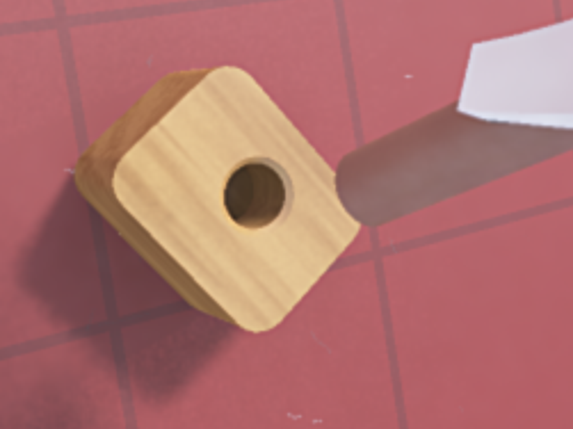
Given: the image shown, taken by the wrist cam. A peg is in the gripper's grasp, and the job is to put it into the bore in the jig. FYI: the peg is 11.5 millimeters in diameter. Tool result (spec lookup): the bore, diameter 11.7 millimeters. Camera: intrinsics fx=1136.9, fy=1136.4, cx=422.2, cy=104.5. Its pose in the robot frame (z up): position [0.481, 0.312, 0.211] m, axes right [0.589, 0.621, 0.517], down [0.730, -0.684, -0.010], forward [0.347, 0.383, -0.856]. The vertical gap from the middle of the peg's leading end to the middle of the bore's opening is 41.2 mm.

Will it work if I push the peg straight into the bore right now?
Not yet. Swing the peg's tail end 20 degrees toward the bottom of the picture and 9 degrees nearer to the camera, pivoting on its tip. Move the peg 3.3 mm toward the bottom of the picture and 1.5 mm further from the camera. Then guide it straight in.
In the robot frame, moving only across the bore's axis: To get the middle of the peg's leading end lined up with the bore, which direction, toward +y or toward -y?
-y
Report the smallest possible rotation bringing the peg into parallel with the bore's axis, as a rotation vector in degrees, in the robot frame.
[21, 5, 0]
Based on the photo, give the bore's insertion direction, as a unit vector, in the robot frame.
[0.00, 0.00, -1.00]
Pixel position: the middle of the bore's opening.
[257, 196]
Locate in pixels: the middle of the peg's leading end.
[364, 189]
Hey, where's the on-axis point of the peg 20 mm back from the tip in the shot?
[457, 148]
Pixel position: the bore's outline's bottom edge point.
[252, 229]
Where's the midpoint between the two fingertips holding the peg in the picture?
[539, 104]
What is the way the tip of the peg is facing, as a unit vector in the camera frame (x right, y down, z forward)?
[-0.65, 0.32, 0.69]
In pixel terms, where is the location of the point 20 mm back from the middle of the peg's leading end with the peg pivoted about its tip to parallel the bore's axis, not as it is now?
[437, 197]
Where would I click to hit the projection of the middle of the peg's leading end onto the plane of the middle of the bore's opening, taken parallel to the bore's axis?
[252, 176]
